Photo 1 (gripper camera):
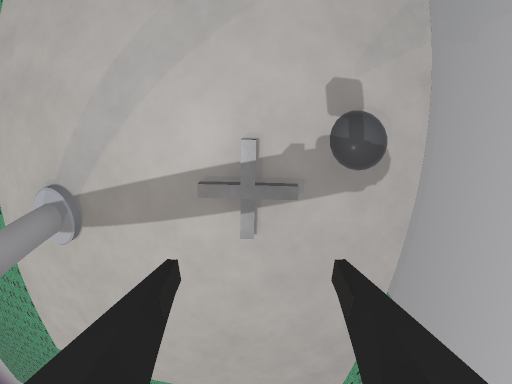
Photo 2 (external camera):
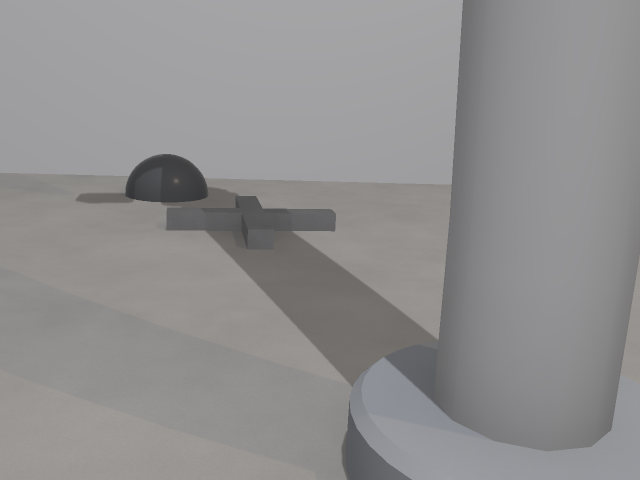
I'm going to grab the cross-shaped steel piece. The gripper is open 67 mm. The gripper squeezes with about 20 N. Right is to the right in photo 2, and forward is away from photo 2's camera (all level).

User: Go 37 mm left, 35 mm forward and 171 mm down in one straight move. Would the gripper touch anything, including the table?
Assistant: No.
